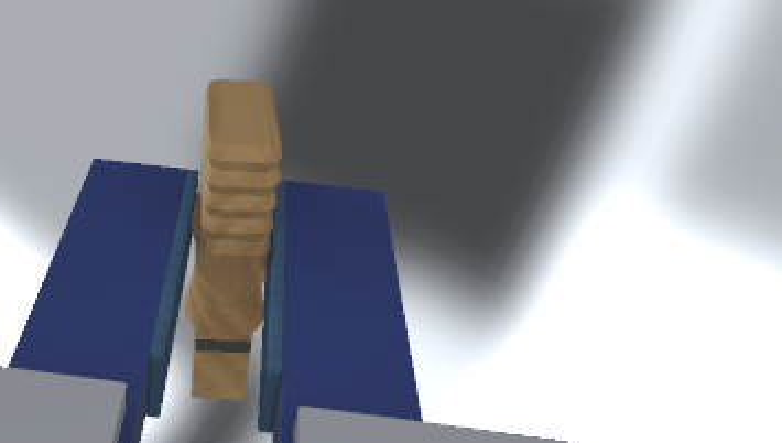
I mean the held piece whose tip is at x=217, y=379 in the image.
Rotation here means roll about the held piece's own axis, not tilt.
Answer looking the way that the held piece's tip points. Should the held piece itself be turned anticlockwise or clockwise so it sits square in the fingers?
clockwise
